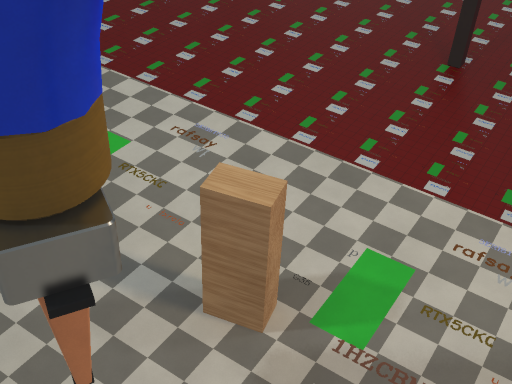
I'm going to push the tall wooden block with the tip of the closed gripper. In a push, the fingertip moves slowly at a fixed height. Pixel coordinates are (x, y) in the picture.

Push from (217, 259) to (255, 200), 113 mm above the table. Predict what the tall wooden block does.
It starts to tip over.
